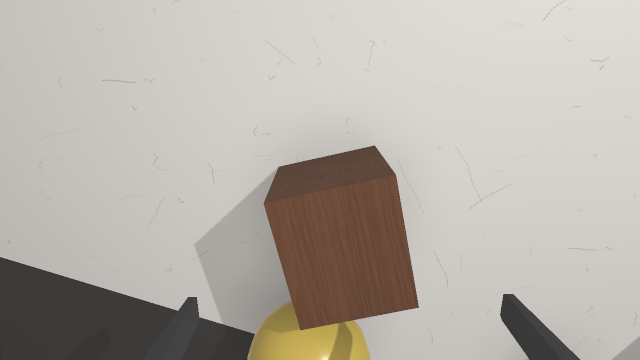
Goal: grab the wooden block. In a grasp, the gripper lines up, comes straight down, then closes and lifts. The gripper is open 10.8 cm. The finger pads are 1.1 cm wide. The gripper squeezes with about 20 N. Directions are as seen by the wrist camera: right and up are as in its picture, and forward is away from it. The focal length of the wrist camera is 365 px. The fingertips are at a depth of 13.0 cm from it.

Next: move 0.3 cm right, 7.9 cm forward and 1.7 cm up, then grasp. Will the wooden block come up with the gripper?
Yes.
